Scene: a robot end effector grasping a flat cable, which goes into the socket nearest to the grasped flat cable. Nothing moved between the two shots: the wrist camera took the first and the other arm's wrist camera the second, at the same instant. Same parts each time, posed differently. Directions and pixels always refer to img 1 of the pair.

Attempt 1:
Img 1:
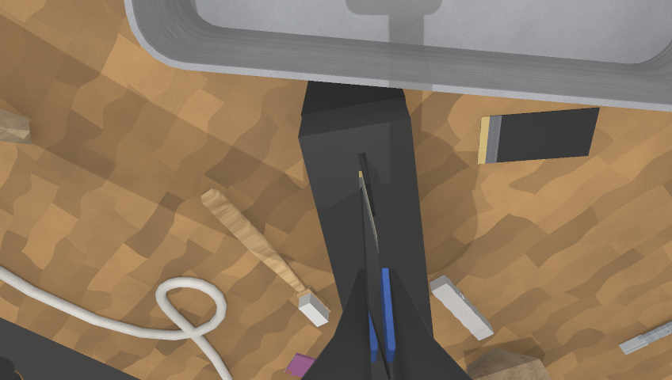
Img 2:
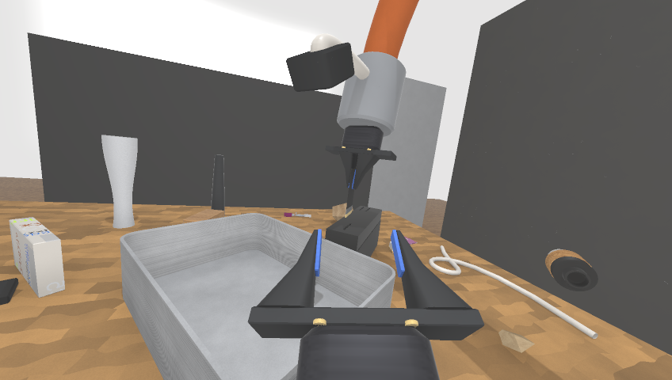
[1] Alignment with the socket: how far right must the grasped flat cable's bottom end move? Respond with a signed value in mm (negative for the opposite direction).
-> 0
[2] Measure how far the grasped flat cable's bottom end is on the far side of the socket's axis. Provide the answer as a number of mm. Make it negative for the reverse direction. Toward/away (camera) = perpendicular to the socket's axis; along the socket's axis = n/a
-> -2
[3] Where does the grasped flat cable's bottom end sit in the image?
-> (368, 204)

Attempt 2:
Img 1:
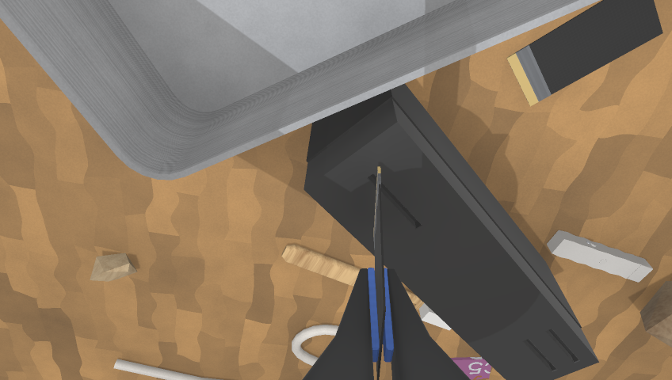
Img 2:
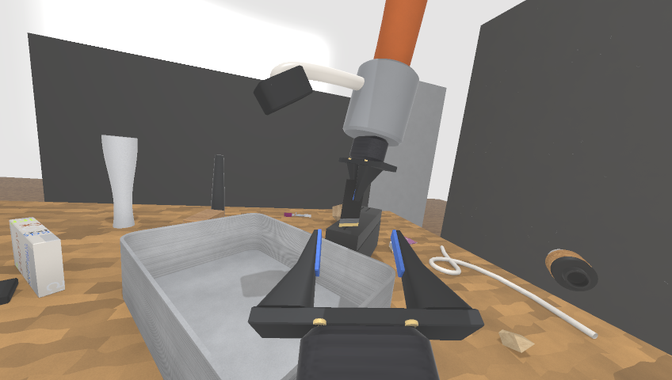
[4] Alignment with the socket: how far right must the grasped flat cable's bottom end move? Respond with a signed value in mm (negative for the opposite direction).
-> +6
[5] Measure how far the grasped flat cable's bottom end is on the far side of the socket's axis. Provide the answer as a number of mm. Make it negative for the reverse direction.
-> -4
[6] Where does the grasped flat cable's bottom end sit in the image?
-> (376, 200)

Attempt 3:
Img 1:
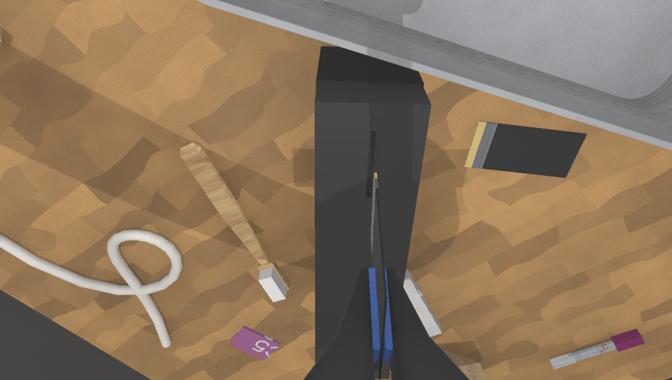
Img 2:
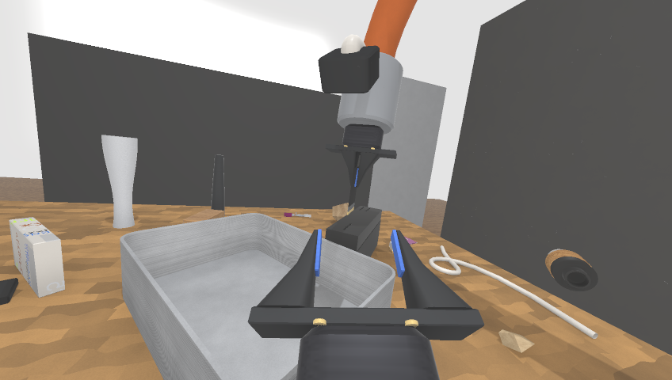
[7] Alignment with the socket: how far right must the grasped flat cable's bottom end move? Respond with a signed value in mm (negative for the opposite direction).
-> +1
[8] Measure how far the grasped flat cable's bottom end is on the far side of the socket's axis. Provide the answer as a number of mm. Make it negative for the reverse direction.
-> +6
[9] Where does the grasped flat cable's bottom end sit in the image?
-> (373, 207)

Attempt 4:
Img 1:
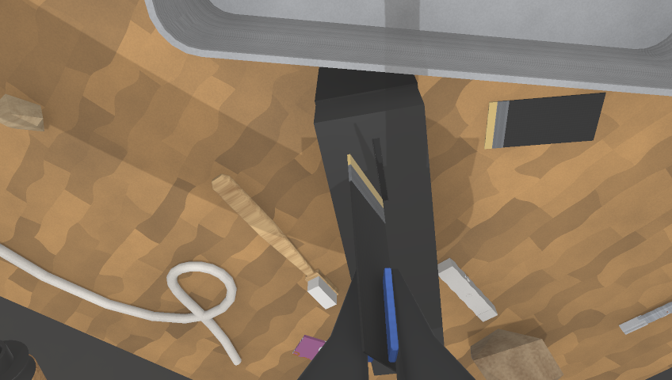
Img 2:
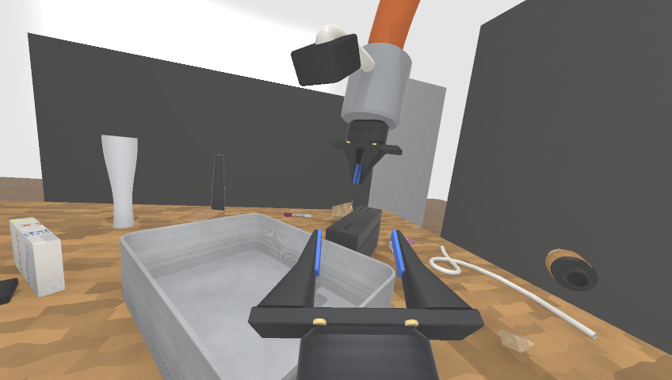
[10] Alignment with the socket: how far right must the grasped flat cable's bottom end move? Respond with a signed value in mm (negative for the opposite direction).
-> +5
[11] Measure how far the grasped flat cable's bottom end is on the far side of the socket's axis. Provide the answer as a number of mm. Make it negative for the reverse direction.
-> -13
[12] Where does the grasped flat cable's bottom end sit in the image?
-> (366, 178)

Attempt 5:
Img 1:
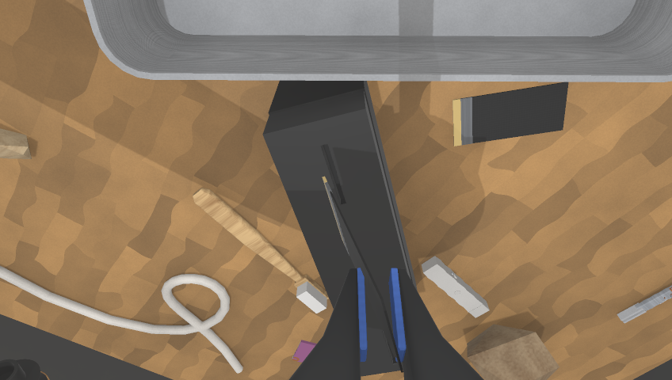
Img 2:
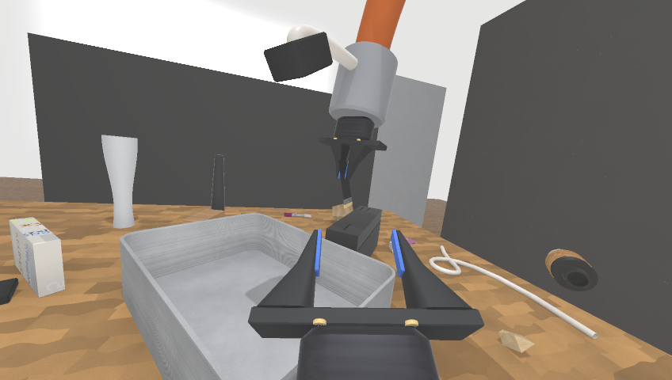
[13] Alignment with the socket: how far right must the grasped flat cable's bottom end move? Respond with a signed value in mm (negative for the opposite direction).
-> 0
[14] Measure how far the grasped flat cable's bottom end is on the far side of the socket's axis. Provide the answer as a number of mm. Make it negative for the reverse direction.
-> -3
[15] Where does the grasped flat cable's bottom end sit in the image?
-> (333, 209)
